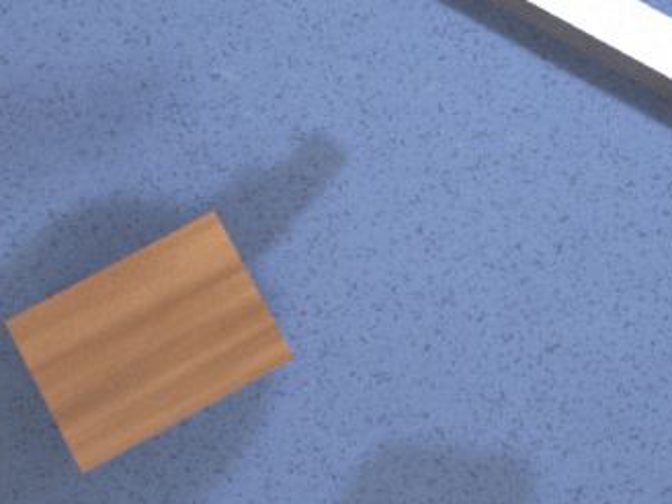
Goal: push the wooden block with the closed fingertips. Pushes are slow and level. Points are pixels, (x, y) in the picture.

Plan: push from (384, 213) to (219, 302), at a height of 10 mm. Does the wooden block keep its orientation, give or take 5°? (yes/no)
yes
